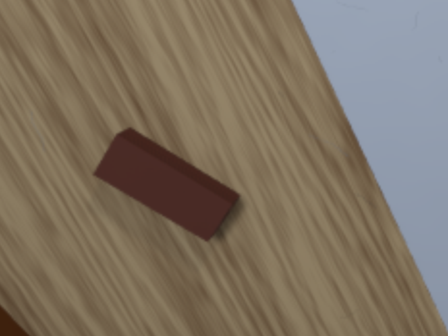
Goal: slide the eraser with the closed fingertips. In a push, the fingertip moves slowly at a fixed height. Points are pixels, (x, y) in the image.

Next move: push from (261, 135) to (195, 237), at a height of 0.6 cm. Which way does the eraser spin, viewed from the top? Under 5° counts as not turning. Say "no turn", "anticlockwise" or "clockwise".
clockwise
